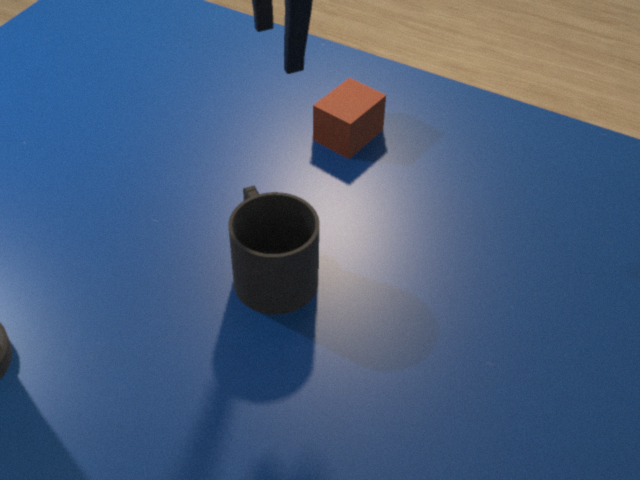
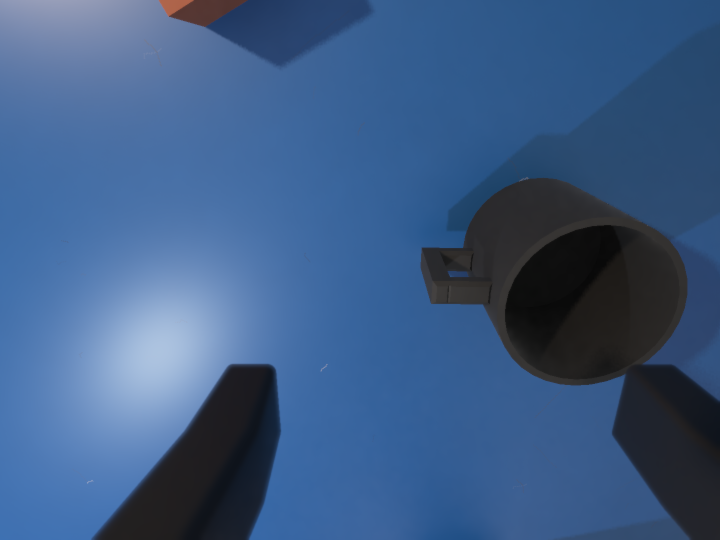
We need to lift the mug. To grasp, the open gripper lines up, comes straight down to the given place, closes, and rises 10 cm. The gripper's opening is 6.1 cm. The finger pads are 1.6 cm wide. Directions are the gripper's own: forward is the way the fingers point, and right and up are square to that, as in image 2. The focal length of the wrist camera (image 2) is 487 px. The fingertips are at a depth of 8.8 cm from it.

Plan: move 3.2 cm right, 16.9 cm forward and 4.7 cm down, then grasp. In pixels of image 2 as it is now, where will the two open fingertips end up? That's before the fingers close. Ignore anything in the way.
[395, 277] and [509, 277]

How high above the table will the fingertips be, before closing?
3.5 cm

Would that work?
Yes
